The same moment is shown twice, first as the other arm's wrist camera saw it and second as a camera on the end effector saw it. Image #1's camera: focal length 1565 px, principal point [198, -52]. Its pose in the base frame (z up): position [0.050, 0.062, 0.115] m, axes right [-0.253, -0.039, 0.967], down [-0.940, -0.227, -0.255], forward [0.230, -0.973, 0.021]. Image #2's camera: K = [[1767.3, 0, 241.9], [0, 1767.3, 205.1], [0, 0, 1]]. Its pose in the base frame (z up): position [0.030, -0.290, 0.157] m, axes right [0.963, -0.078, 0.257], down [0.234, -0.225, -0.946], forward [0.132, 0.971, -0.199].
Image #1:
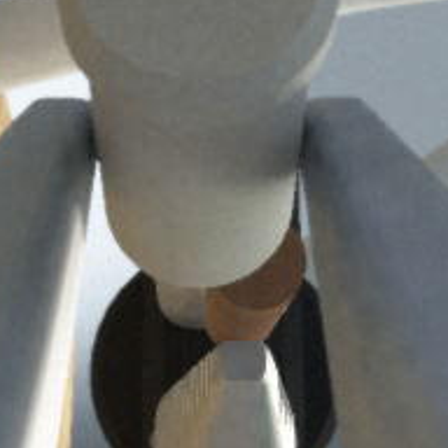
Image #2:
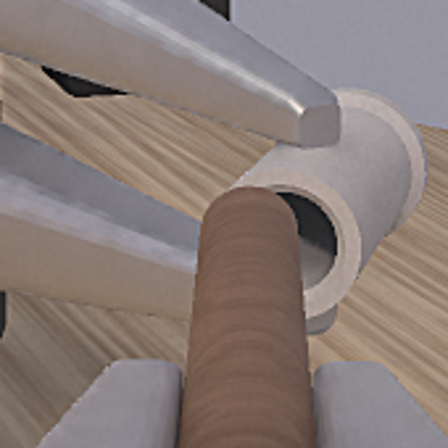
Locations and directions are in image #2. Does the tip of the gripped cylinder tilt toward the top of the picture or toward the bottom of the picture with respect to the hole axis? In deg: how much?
0°
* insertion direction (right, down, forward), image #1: [0.00, -0.53, -0.85]
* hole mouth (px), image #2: [283, 245]
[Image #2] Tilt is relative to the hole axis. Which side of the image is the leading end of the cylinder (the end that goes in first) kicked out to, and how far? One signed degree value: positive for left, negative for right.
14°
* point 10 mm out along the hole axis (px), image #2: [263, 270]
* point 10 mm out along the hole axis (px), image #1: [198, 236]
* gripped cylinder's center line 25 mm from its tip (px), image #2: [248, 310]
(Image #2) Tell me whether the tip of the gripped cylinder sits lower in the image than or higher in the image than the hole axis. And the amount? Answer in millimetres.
higher, 6.4 mm
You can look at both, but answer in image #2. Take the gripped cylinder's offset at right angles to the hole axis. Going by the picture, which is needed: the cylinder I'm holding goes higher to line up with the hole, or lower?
lower
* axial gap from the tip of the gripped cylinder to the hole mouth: 17.6 mm
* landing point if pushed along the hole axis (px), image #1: [263, 194]
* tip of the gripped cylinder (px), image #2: [249, 233]
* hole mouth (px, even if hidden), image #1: [198, 197]
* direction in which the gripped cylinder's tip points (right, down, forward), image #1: [0.01, -0.31, -0.95]
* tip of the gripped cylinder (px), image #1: [258, 260]
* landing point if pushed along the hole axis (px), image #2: [286, 192]
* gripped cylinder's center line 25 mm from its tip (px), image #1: [249, 284]
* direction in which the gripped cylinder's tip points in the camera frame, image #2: [0.01, -0.27, 0.96]
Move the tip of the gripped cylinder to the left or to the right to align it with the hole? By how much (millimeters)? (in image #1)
left, 6.4 mm
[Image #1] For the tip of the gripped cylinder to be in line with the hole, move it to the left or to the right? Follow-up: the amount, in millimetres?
left, 6.4 mm
